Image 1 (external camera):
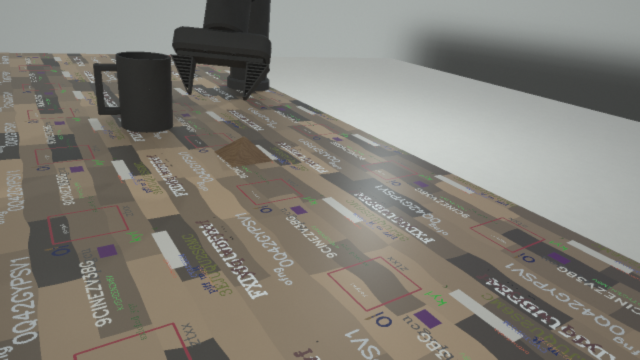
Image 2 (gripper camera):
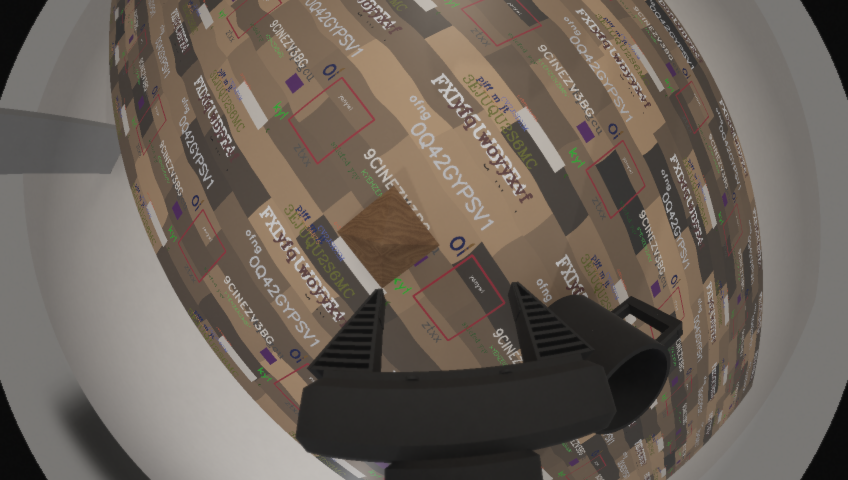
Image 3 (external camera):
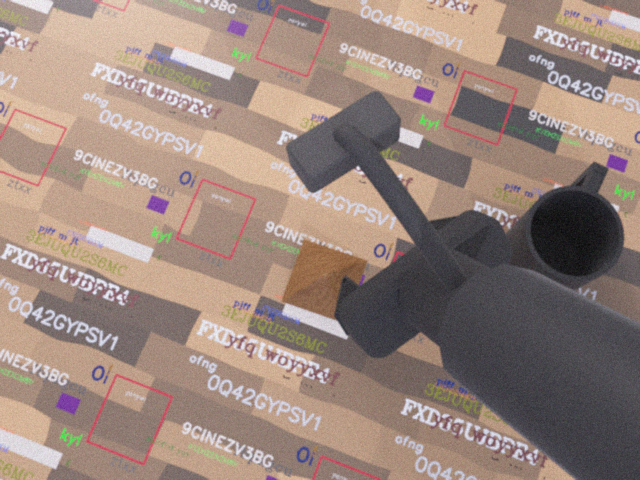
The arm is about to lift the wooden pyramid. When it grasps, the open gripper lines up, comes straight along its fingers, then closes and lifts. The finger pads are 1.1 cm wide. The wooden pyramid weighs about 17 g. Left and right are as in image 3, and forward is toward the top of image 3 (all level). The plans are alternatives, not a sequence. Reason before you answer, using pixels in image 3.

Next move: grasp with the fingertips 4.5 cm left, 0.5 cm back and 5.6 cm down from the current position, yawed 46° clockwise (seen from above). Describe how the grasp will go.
Open fingertips: (282, 269) and (362, 283)
Their height above the table: 1.3 cm
Way in: clear.
The fingers overlap it by 1.1 cm from their tips.
They meet a corner or a slope.
That's too steep for friction to hold.
Answer: It slips out of the fingers as they lift.

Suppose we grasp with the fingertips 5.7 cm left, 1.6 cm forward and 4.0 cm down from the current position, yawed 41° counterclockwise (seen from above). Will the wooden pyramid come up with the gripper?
Open fingertips: (298, 286) and (317, 208)
Their height above the table: 2.9 cm
Way in: clear.
Between the pads: nothing. They close 0.8 cm to the side of it.
Answer: No.
